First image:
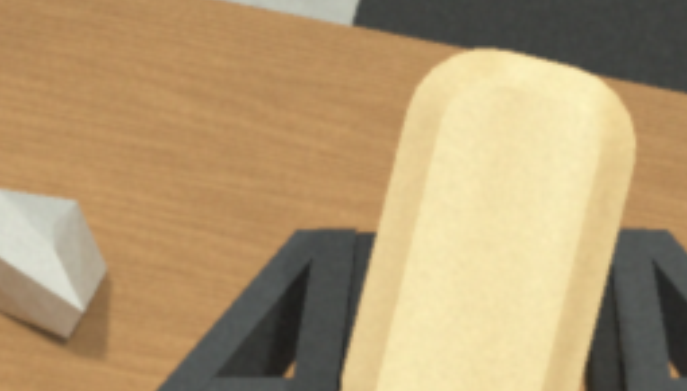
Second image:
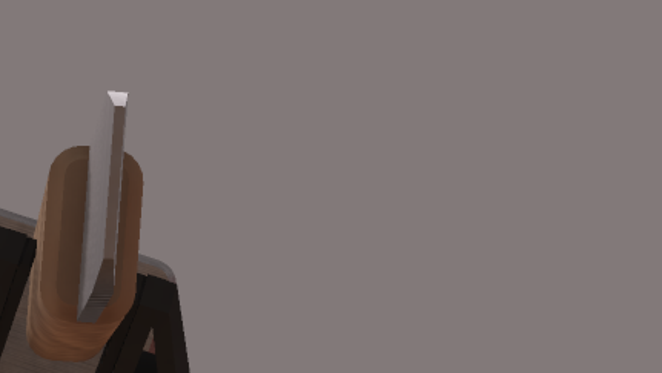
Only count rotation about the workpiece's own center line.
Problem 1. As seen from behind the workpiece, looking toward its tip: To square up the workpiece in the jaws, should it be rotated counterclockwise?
yes

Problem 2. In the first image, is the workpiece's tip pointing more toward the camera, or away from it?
away

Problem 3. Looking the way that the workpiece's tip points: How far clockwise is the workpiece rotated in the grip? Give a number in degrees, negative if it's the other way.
14

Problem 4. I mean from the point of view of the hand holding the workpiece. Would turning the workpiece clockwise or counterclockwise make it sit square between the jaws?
counterclockwise
